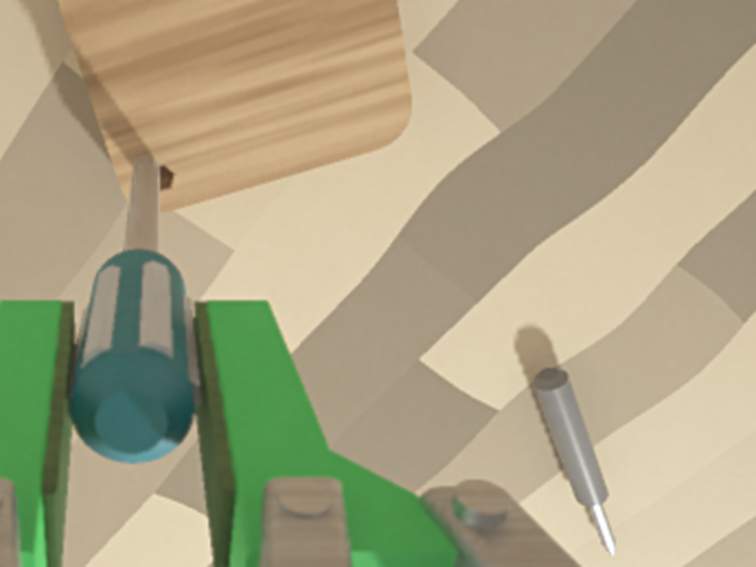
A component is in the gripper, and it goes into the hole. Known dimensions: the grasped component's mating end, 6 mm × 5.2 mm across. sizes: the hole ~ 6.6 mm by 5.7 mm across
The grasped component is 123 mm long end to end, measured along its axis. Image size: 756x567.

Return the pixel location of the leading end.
(146, 166)
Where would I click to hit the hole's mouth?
(160, 178)
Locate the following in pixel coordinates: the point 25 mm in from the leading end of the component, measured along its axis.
(144, 193)
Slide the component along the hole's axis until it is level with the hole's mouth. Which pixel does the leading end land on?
(146, 165)
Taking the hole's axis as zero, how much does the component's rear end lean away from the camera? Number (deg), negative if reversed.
-8
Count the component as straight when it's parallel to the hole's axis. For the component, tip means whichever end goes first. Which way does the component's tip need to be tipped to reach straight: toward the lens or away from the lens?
Toward the lens, by 8°.
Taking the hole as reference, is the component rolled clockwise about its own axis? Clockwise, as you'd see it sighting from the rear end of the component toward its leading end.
yes
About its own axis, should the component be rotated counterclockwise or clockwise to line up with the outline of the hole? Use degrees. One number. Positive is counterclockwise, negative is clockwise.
18
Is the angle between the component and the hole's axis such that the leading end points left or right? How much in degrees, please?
1° right
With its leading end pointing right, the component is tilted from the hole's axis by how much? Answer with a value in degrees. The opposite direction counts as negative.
1
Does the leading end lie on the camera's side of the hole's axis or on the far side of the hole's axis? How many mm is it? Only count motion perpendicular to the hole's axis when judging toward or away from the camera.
3 mm to the camera's side
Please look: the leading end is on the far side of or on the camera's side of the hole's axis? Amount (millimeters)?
3 mm to the camera's side
